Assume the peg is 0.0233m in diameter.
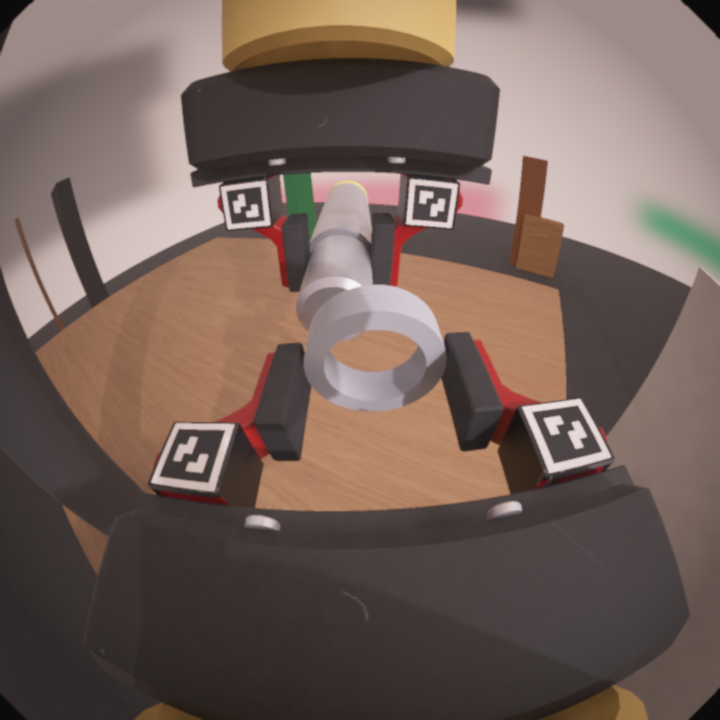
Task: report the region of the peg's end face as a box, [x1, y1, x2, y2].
[301, 286, 368, 340]
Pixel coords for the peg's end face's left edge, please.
[301, 315]
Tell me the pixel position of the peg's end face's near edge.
[333, 286]
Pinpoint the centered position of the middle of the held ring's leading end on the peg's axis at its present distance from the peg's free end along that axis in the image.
[333, 330]
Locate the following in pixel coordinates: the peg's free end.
[334, 315]
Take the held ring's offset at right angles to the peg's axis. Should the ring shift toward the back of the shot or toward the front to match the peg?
Toward the front
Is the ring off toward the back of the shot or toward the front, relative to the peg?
Toward the back
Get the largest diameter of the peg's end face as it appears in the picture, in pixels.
66
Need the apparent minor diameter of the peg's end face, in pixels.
54
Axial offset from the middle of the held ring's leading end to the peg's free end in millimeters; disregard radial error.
7.1 mm
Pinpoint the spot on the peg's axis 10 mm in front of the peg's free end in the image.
[332, 337]
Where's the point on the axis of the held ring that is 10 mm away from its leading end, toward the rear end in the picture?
[375, 366]
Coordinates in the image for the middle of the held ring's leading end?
[373, 340]
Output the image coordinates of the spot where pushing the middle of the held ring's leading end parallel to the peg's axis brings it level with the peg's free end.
[372, 325]
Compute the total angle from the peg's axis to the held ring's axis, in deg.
1
